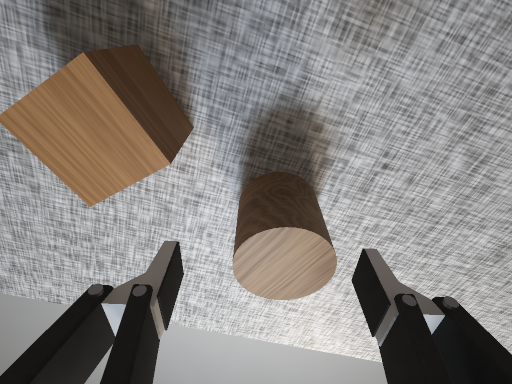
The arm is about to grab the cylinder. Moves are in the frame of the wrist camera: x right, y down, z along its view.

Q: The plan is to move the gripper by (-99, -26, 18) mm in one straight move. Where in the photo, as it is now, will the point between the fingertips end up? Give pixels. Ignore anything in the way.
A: (83, 203)

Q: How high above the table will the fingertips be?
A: 78 mm

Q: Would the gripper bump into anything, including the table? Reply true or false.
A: false

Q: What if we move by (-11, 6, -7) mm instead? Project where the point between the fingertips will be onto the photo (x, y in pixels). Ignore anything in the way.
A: (245, 278)

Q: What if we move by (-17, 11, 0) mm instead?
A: (233, 285)

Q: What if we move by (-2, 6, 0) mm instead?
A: (264, 274)
